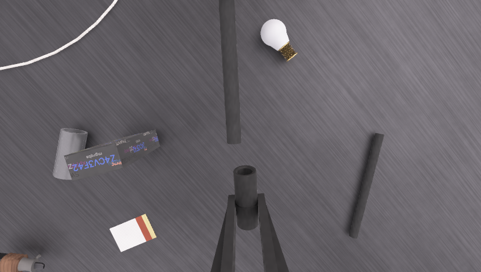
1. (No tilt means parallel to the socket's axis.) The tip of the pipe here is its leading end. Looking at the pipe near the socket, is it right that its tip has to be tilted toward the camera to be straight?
No
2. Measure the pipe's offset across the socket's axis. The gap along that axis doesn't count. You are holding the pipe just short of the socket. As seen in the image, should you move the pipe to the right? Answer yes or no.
Yes
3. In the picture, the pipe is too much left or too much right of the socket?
Too much left
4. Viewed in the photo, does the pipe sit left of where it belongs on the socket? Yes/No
Yes
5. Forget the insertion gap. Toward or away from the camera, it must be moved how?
Toward the camera
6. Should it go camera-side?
Yes.
